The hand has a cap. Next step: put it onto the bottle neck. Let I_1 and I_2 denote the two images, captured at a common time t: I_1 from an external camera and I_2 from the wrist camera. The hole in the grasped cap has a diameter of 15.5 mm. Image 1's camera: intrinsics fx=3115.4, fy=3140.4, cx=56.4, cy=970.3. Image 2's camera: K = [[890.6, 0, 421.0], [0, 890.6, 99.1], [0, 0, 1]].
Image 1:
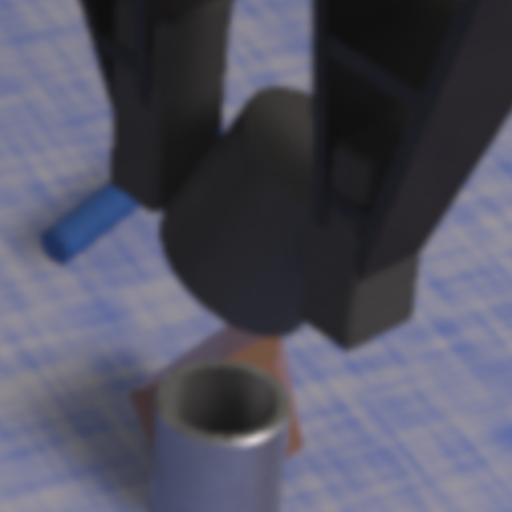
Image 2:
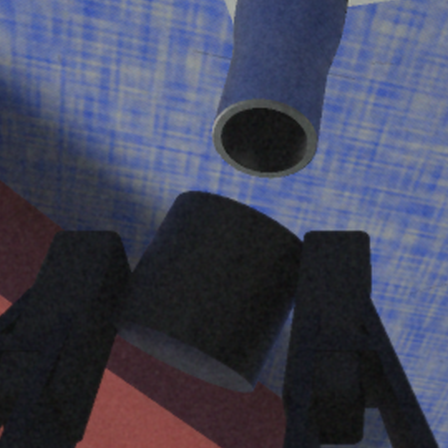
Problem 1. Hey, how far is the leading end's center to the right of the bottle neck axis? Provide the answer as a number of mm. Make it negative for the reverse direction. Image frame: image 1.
-0.1

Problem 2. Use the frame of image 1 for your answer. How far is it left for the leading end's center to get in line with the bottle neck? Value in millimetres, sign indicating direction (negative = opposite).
-0.1

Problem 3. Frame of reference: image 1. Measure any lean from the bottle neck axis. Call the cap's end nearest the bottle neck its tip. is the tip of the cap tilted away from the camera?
yes

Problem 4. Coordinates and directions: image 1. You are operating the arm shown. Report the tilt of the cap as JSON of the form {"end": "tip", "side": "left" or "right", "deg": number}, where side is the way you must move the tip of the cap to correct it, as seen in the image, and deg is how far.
{"end": "tip", "side": "right", "deg": 28.6}

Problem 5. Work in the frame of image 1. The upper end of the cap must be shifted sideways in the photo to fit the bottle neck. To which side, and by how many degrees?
Left, 28.6°
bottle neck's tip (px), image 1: (223, 400)
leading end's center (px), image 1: (233, 269)
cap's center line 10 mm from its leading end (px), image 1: (286, 202)
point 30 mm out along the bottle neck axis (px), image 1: (243, 159)
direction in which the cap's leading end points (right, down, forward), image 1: [-0.49, 0.52, 0.70]
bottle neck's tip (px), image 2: (264, 141)
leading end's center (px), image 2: (245, 230)
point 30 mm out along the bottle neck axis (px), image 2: (227, 317)
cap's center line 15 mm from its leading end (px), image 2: (186, 343)
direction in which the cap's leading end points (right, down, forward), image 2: [0.36, -0.79, 0.49]
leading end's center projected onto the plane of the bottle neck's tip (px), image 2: (264, 140)
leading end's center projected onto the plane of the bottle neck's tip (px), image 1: (223, 400)
